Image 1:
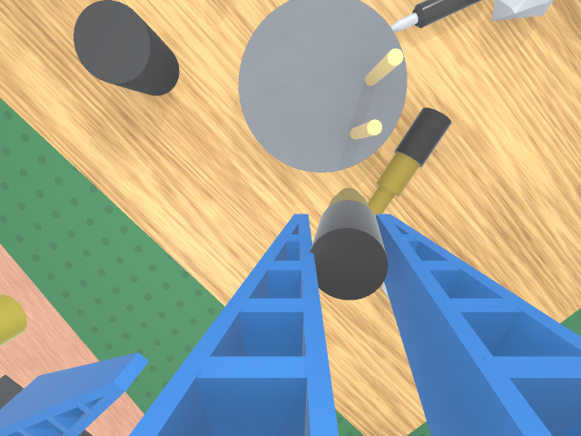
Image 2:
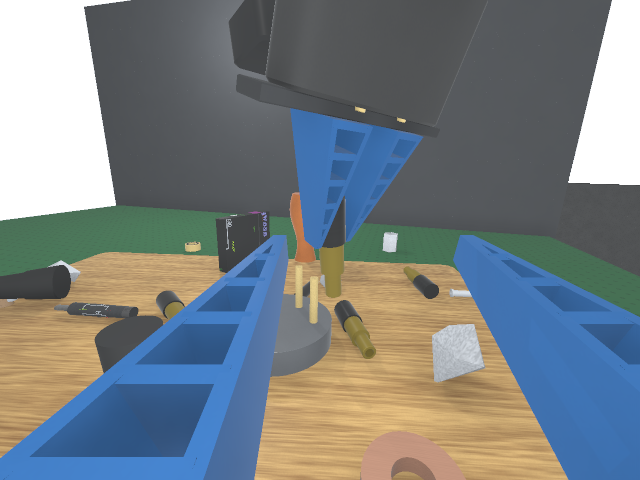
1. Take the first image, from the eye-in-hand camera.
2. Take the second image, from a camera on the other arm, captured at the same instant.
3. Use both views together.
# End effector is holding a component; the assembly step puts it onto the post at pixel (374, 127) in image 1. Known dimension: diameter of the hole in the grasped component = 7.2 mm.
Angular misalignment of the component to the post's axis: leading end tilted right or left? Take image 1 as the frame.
Right
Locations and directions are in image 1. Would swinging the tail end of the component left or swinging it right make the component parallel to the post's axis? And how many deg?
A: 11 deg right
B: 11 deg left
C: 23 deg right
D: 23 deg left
A
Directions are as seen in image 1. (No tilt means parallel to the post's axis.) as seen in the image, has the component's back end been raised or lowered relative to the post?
it's been lowered.
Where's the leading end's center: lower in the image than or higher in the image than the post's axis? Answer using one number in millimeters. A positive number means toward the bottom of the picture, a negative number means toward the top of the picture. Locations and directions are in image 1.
+31.8
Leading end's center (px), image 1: (348, 199)
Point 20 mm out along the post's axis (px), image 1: (389, 122)
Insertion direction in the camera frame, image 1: [0.00, -0.20, 0.98]
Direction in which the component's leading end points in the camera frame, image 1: [0.19, -0.28, 0.94]
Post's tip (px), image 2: (314, 277)
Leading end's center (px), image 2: (333, 293)
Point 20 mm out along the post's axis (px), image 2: (314, 254)
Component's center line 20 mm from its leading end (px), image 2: (332, 268)
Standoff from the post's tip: 1.2 mm
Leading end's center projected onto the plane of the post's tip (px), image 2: (333, 294)
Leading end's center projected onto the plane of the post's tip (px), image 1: (348, 199)
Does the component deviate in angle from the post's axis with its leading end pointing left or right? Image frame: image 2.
Right
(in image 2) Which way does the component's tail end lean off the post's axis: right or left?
Left
